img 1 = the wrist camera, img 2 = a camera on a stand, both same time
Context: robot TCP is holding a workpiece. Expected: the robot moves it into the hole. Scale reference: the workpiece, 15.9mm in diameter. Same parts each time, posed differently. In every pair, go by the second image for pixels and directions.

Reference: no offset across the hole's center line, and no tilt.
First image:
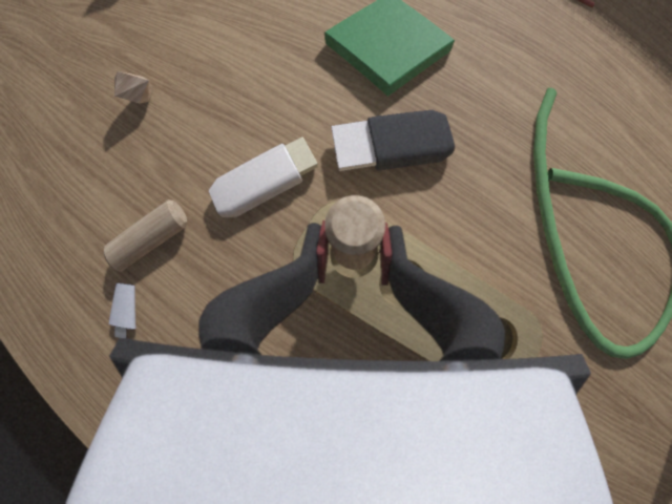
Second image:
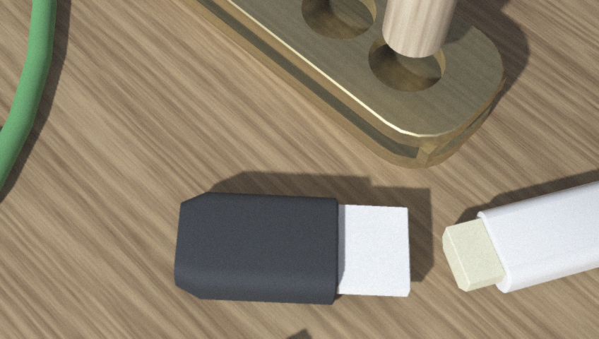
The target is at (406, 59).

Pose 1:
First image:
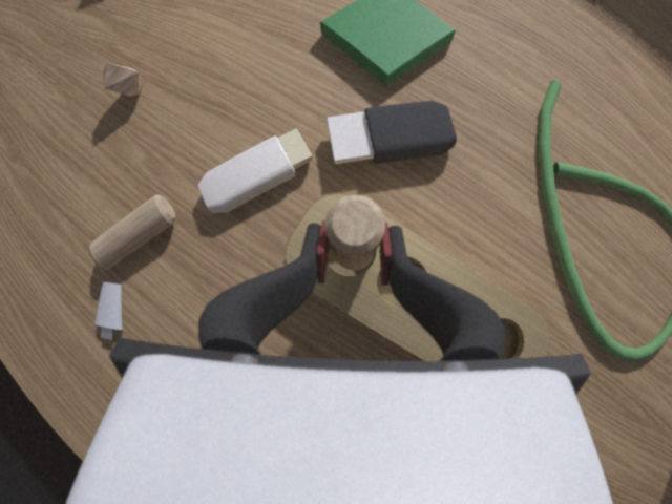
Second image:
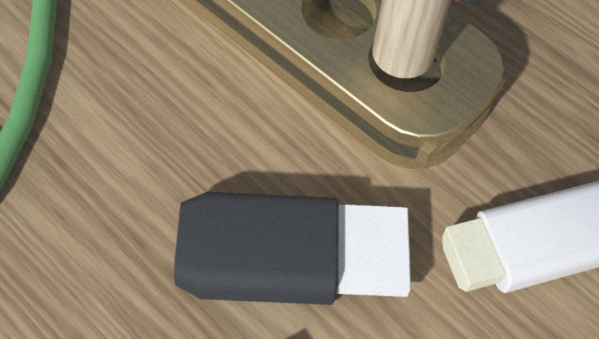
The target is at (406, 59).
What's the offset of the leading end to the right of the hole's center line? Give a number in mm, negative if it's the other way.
-1
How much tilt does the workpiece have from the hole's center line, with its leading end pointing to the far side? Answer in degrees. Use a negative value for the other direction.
0
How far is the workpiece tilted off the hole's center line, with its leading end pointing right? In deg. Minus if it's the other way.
0
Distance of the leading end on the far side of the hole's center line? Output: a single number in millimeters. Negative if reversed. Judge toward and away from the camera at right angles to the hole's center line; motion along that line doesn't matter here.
0
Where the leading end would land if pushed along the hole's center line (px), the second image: (401, 58)

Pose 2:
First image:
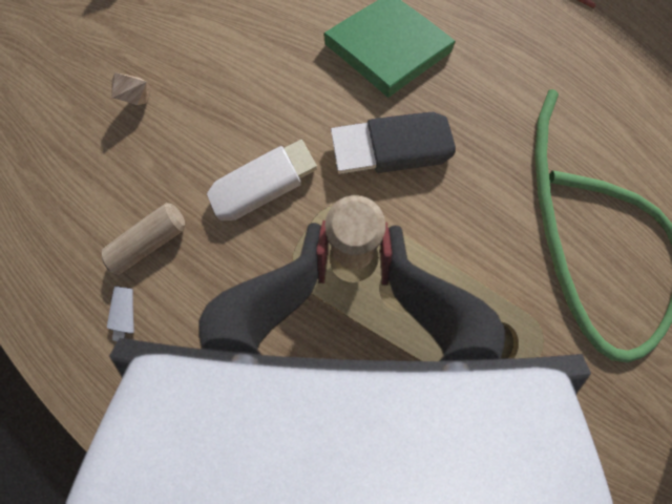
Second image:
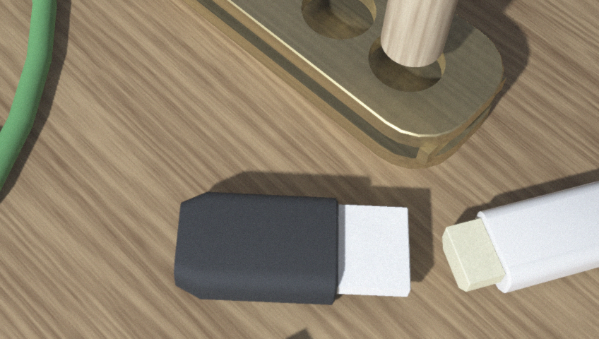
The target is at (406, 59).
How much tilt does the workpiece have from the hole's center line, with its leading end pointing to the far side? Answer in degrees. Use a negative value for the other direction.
0
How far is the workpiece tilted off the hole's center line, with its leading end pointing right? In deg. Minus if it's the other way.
0
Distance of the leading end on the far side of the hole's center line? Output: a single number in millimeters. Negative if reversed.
-2
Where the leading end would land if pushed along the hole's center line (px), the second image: (406, 65)

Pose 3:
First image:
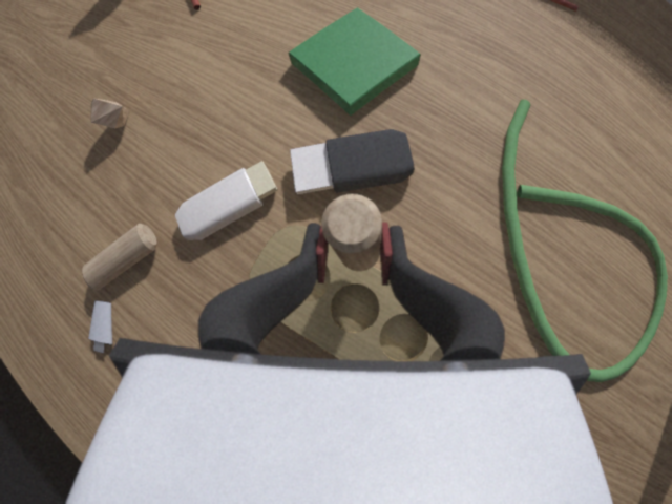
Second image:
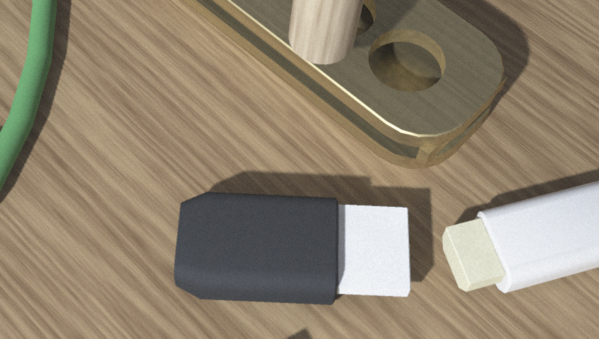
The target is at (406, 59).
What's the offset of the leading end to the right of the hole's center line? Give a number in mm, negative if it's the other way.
-22
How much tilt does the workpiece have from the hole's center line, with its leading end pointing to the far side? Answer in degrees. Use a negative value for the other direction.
1
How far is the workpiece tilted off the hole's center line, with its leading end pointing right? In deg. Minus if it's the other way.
-3
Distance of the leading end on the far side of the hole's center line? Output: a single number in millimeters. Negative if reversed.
-9
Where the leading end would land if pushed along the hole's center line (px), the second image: (317, 71)

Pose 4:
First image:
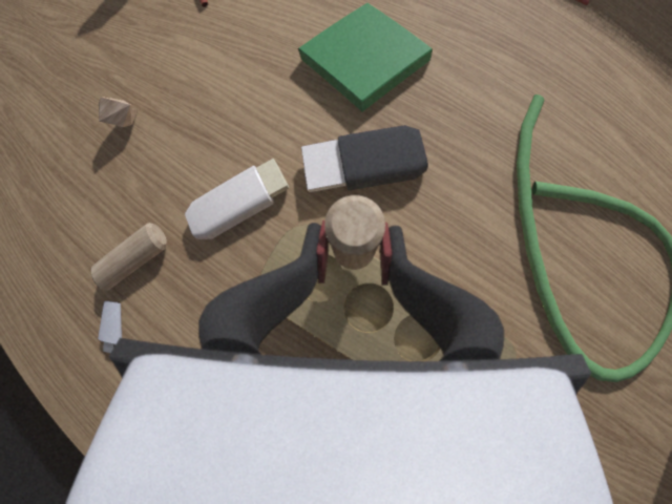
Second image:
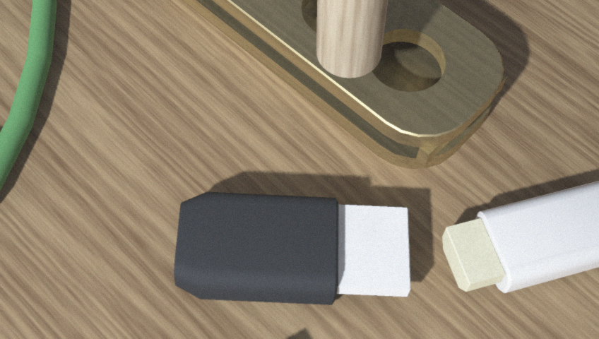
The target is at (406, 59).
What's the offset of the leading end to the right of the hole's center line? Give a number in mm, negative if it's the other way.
-15
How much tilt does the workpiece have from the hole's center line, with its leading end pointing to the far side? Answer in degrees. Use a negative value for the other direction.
0
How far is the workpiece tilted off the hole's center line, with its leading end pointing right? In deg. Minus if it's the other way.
3
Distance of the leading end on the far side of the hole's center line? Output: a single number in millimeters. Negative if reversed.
-10
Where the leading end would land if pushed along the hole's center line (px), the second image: (344, 79)
